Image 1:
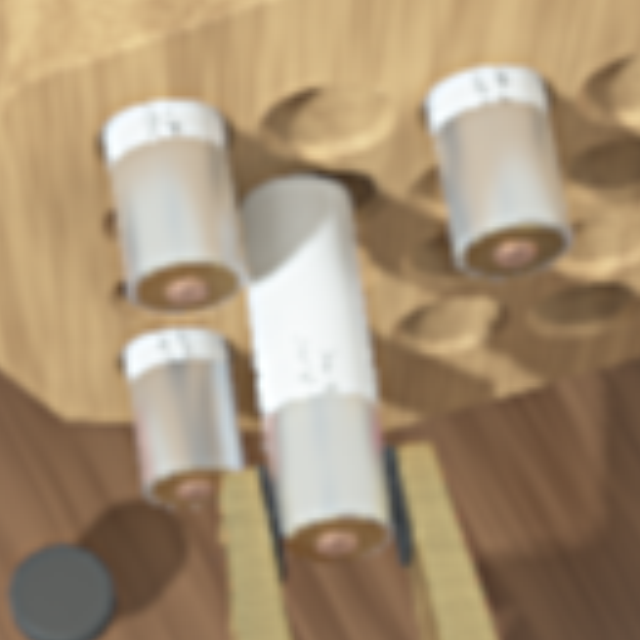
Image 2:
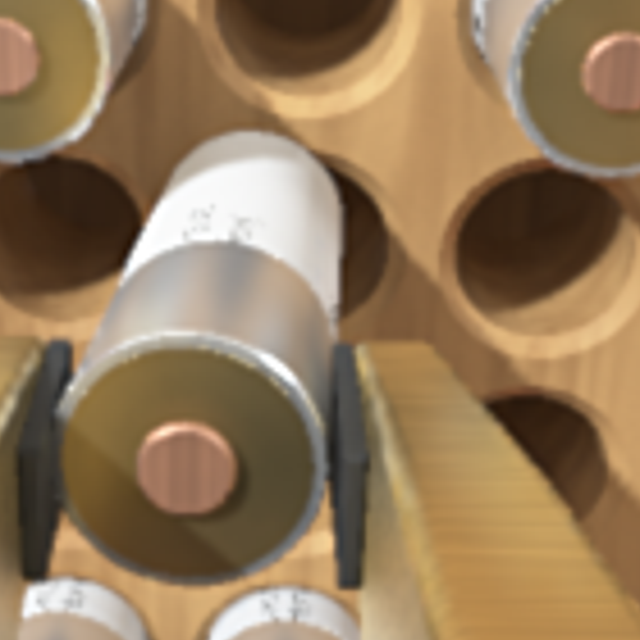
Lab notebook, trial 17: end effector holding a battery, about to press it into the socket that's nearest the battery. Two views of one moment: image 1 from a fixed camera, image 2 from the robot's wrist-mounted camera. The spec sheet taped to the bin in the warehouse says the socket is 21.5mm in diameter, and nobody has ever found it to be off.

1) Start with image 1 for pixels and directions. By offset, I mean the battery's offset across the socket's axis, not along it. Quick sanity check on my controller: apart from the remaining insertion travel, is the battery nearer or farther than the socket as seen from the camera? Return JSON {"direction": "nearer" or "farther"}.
{"direction": "nearer"}

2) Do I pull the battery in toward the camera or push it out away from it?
Push it out away from the camera, 6 mm.

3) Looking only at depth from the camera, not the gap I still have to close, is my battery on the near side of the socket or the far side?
It's on the near side.

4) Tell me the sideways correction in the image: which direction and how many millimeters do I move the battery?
Right, 5 mm

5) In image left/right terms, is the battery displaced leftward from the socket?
Yes

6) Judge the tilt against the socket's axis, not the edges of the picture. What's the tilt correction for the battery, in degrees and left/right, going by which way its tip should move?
2° left

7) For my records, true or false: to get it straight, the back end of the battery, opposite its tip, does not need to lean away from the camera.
False
